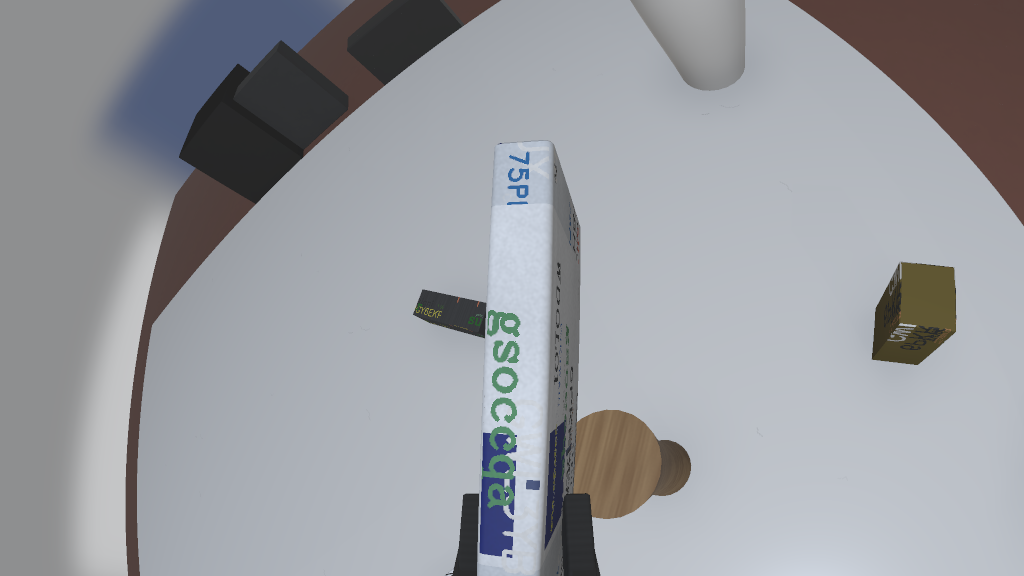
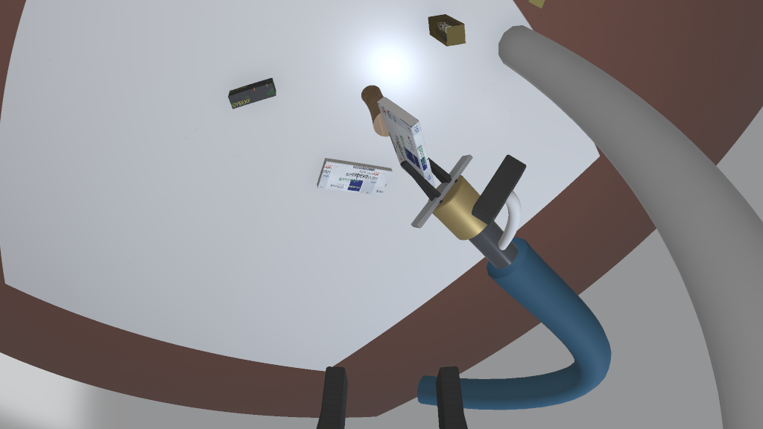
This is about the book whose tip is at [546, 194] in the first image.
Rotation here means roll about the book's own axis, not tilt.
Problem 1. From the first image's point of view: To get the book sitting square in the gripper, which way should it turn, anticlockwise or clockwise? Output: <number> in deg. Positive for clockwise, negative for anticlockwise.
12
